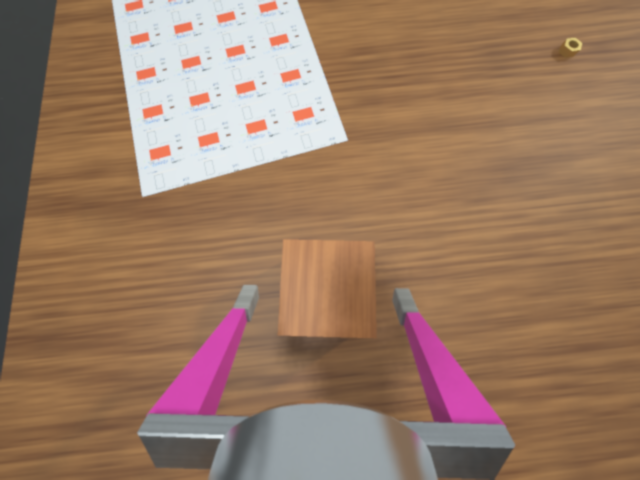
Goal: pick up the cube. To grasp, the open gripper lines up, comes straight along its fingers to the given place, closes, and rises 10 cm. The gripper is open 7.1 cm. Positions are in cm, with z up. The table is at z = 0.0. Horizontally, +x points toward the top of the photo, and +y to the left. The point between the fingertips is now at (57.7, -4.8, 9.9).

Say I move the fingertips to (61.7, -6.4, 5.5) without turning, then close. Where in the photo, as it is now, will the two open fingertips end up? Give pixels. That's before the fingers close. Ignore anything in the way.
(298, 238) and (397, 239)

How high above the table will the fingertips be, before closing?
5.5 cm

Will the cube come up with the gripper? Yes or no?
No
